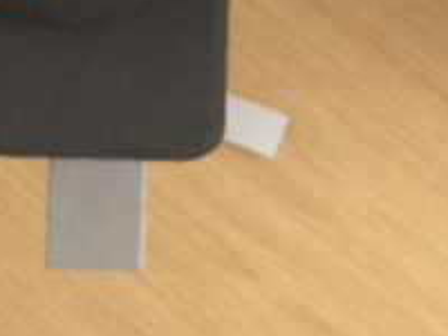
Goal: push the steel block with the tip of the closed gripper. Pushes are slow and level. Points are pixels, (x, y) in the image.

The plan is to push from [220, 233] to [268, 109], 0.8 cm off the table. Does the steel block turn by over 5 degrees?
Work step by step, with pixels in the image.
In the image, it goes mostly up.
The center of mass is at [244, 123].
The push's line passes right of the center of mass.
Pushing up, right of the center of mass, turns it counterclockwise.
Answer: Yes
